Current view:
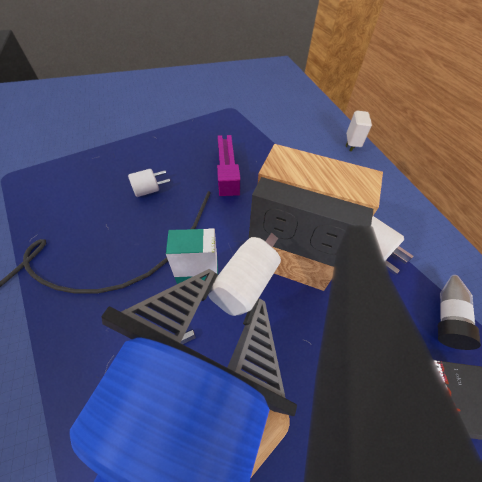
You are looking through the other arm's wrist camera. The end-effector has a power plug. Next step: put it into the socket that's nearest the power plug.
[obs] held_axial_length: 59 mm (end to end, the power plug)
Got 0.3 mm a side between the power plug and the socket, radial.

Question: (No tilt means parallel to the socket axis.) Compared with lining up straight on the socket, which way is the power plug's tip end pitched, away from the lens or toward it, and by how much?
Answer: Away from the lens, 3°
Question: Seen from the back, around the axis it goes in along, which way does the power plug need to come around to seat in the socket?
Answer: Counterclockwise
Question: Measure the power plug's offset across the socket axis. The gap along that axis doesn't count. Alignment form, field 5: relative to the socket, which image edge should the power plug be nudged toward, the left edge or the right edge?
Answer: Right edge
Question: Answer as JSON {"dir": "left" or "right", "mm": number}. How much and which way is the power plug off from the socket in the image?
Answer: {"dir": "left", "mm": 2.6}
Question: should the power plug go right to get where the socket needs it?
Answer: yes
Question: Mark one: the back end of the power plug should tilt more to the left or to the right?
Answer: right
